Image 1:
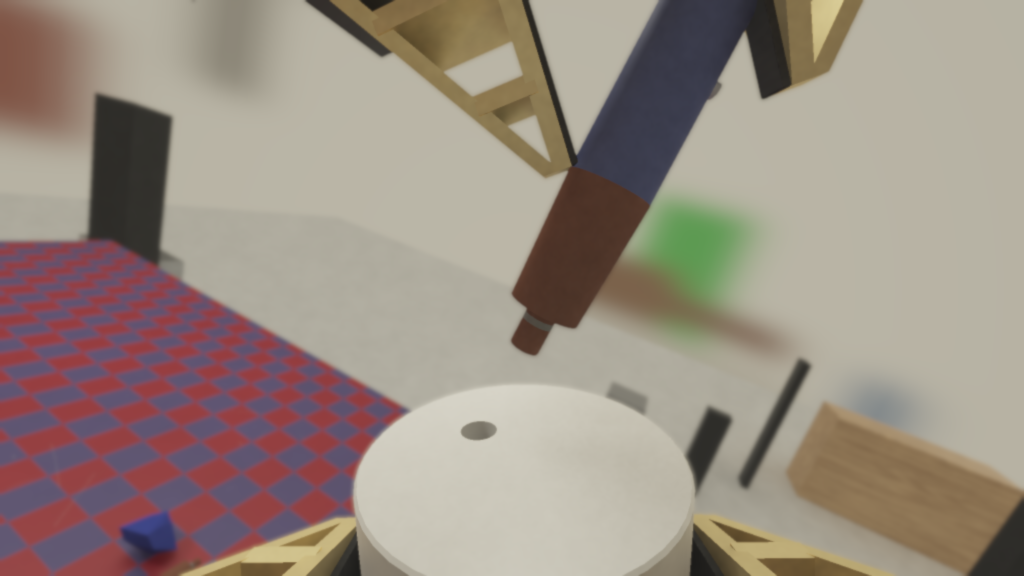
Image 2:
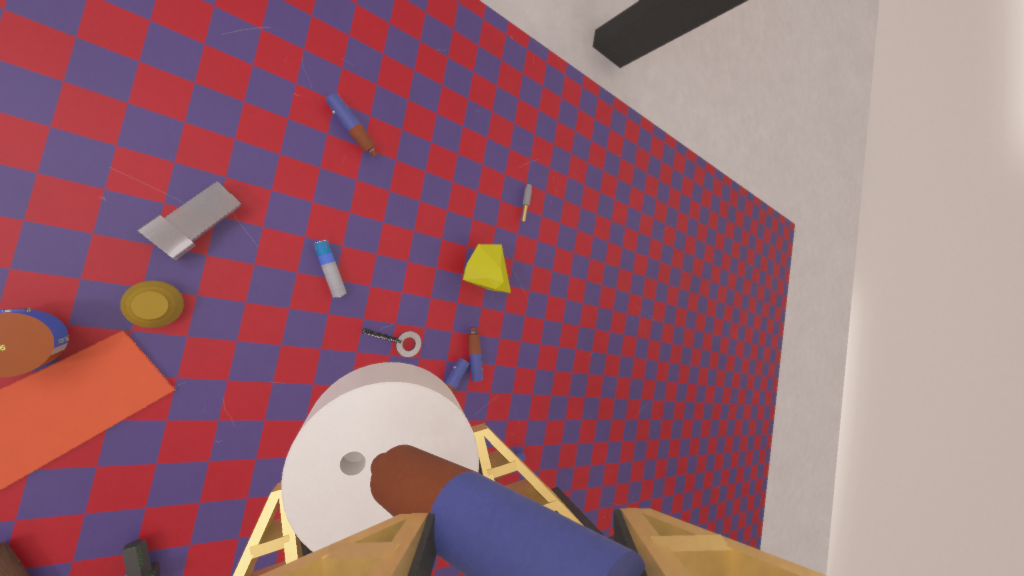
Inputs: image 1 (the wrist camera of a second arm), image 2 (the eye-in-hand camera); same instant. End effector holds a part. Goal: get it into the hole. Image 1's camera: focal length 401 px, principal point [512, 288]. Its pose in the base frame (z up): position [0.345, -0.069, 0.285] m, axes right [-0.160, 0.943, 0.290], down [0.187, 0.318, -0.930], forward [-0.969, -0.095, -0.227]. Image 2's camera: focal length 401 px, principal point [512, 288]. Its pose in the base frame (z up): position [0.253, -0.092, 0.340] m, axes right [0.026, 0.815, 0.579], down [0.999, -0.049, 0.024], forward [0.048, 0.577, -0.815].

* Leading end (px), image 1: [523, 347]
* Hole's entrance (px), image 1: [478, 430]
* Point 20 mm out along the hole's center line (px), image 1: [473, 294]
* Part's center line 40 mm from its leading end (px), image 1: [666, 79]
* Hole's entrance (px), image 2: [352, 463]
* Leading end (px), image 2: [381, 464]
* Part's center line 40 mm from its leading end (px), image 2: [536, 559]
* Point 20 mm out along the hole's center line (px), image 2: [342, 518]
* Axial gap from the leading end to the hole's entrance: 11 mm
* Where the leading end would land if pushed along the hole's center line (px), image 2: [382, 441]
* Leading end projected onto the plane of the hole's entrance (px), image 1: [525, 419]

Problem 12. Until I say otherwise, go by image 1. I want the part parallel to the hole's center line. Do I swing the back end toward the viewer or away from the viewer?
Away

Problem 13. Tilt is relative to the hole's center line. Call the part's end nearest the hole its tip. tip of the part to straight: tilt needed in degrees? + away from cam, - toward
-3°

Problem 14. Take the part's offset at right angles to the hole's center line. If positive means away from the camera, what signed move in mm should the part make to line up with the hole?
-3 mm

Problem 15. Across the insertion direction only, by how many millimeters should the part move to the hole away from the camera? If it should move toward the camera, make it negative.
-3 mm

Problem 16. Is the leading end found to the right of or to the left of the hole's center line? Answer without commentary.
Right

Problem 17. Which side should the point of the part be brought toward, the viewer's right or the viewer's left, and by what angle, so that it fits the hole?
The viewer's right, 27°

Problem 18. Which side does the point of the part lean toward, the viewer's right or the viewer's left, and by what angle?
The viewer's left, 27°

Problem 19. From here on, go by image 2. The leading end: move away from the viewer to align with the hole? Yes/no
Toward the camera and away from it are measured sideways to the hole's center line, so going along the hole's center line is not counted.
Yes

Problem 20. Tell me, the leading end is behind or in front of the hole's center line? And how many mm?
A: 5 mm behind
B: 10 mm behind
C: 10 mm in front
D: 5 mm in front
D
